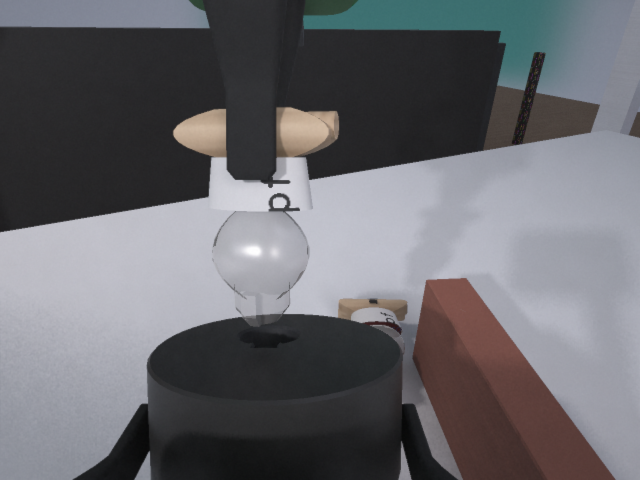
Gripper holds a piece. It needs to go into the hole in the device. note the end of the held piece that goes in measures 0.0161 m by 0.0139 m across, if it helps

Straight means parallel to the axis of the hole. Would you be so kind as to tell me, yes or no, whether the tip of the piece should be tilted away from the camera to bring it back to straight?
No

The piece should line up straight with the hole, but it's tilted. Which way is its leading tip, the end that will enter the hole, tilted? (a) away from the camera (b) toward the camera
a

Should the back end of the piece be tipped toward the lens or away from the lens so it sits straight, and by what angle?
Away from the lens, 7°

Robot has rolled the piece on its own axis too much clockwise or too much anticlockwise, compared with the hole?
clockwise

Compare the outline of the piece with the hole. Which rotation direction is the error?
Clockwise

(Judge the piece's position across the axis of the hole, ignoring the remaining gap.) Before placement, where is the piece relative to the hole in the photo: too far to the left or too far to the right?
It's too far to the left.

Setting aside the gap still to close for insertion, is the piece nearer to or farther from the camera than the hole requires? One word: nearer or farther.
nearer

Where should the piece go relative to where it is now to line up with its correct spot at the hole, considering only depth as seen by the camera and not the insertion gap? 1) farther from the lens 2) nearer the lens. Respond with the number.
1

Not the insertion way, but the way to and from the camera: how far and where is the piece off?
5.7 mm too close to the camera
